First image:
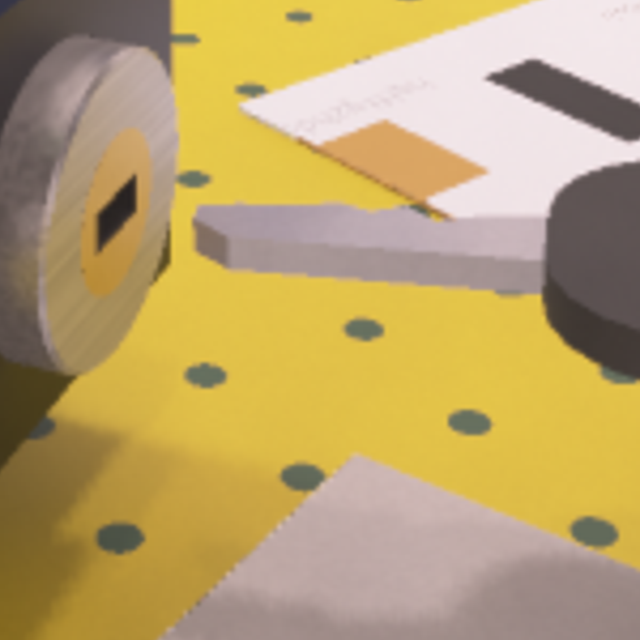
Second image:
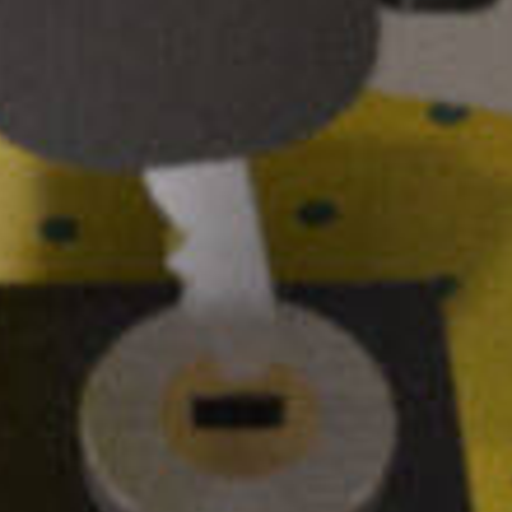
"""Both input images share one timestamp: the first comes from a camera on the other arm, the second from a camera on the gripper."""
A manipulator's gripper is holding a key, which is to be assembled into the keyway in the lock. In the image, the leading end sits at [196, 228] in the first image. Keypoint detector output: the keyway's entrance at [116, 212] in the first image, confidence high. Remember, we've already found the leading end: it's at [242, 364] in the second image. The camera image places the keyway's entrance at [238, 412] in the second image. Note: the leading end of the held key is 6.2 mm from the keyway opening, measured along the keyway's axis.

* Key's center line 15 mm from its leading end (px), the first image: [406, 244]
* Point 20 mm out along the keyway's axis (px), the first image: [382, 267]
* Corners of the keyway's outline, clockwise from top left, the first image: [136, 170], [136, 210], [96, 255], [95, 213]
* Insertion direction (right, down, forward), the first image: [-0.94, -0.18, 0.30]
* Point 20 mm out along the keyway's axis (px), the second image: [250, 239]
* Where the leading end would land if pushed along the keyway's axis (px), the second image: [238, 412]
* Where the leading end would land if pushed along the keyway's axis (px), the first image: [116, 211]
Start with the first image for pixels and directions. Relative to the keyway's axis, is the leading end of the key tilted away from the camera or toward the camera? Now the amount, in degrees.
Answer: 7.2° toward
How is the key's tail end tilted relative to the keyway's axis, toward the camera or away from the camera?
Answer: Away
